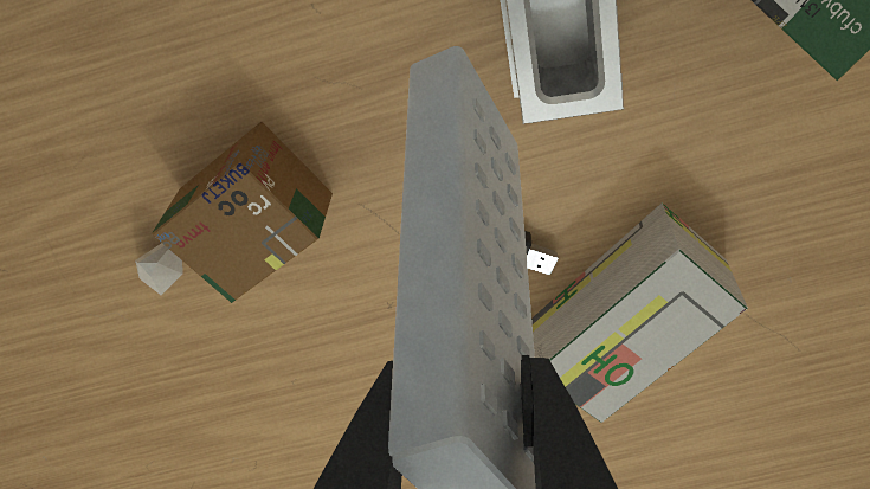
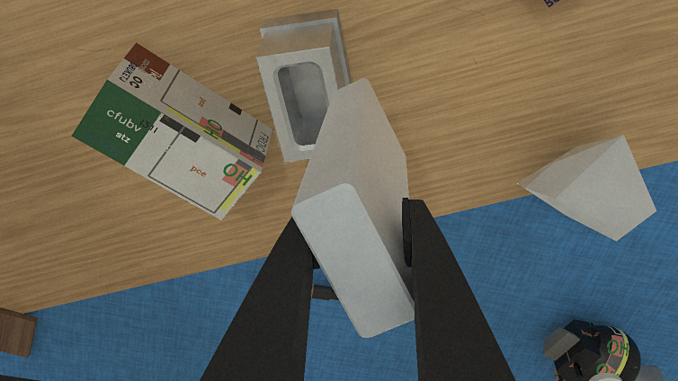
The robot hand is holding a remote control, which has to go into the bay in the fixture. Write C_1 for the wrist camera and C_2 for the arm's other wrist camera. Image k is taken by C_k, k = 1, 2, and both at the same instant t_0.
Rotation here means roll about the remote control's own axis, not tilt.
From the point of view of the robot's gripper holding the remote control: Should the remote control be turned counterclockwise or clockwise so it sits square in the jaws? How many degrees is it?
Clockwise, 24.7°

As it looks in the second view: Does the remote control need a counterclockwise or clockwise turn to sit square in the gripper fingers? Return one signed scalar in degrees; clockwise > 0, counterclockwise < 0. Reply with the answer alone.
24.7

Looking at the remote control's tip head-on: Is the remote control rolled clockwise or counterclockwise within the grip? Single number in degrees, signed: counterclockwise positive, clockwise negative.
-24.7

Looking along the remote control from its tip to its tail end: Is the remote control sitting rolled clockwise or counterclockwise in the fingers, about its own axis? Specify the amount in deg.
Clockwise, 24.7°
